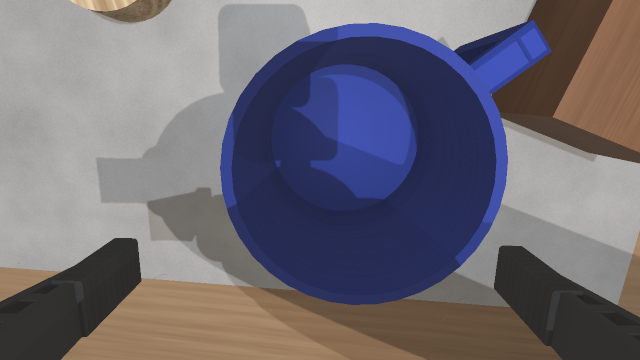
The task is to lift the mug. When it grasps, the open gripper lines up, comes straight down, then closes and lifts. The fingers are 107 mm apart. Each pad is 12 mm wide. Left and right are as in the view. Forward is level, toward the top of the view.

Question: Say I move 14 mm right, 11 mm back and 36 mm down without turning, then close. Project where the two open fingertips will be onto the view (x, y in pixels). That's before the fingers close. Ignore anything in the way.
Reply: (220, 247) and (485, 253)

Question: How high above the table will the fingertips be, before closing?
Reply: 68 mm

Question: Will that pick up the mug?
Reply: No.
